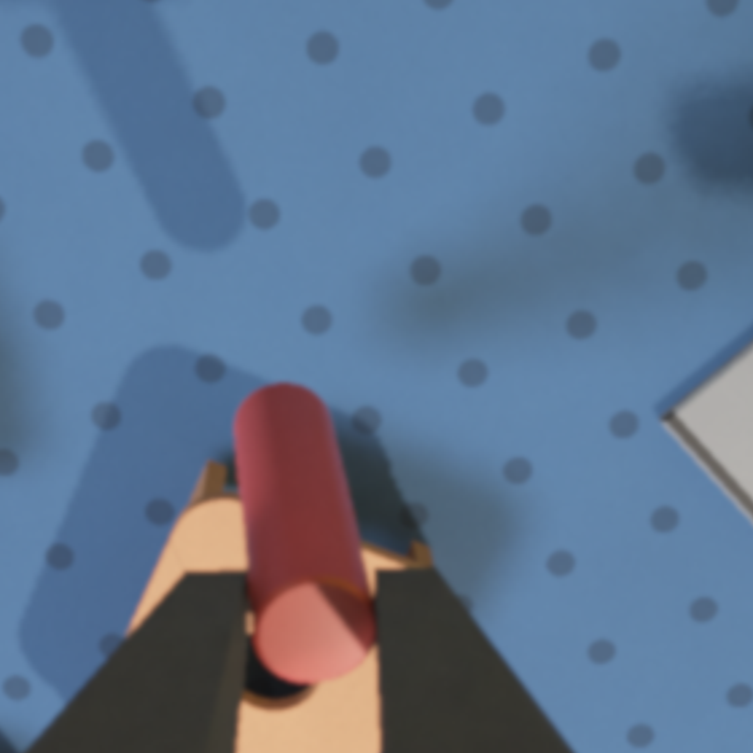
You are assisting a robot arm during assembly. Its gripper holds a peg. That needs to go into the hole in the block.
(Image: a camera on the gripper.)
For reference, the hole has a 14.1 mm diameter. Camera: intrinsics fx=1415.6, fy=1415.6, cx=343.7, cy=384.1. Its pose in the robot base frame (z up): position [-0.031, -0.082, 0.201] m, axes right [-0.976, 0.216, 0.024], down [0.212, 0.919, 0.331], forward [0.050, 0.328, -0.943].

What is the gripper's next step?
Tilt the peg's back end 5.2 degrees left and 4.3 degrees to the near side, pivoting on its leading end. Shift the peg 0.041 m to the far side. Then guide it straight in.
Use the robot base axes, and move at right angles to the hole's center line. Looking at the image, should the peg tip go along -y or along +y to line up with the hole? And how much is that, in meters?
+y, 0.040 m
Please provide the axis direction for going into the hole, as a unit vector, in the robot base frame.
[0.00, 0.00, -1.00]
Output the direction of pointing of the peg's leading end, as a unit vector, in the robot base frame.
[0.07, -0.10, -0.99]
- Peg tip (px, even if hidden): (282, 424)
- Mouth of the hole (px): (274, 669)
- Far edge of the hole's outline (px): (272, 711)
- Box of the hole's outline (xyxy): [225, 626, 322, 711]
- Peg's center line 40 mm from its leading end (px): (308, 586)
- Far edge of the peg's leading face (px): (280, 463)
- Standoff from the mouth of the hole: 0.007 m
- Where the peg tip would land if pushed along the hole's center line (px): (283, 406)
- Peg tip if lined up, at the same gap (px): (273, 695)
